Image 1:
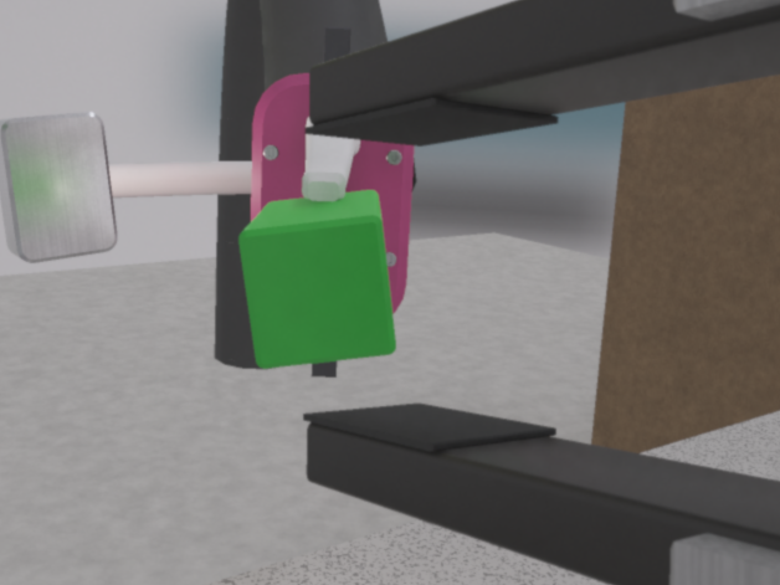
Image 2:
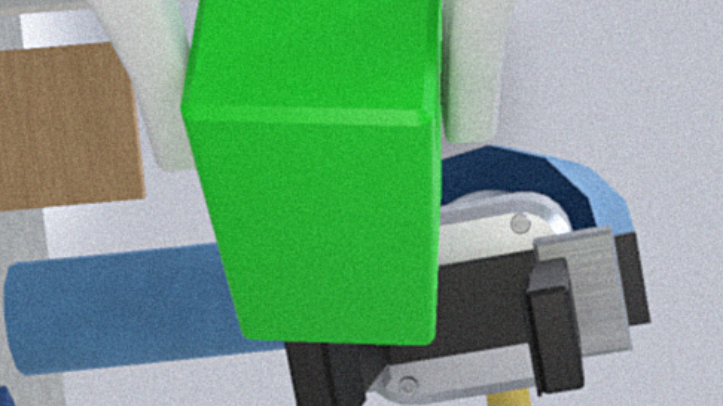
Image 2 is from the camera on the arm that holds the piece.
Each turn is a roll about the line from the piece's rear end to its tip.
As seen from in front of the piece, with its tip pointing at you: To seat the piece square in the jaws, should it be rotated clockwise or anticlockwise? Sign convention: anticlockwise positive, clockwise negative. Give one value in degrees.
-9
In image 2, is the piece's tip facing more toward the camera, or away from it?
away
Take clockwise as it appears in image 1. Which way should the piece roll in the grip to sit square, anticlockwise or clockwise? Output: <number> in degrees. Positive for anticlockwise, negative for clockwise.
-9
